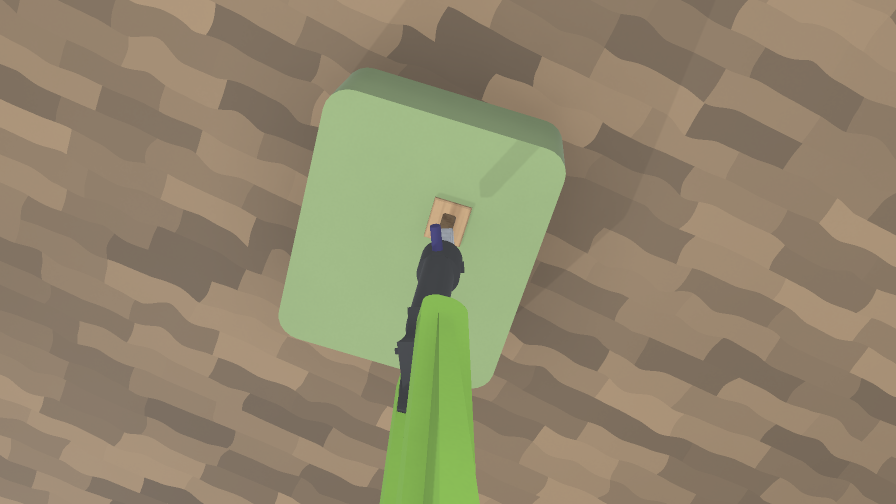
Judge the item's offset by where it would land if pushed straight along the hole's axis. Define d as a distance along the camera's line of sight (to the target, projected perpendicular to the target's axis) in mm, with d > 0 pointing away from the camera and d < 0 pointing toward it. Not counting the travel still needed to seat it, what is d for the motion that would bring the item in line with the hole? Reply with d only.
-1
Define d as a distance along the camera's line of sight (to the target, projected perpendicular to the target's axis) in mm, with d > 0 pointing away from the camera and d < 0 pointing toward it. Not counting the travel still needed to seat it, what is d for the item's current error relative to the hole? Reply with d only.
1
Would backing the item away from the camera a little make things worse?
Yes
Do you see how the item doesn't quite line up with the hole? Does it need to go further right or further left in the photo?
It needs to go further left.
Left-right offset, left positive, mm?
-1 mm
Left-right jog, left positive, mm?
1 mm
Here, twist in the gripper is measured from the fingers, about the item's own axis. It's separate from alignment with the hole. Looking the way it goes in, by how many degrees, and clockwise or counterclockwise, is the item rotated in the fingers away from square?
It's rotated 20.7° counterclockwise away from square.
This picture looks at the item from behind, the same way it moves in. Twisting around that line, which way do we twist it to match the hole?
Clockwise.
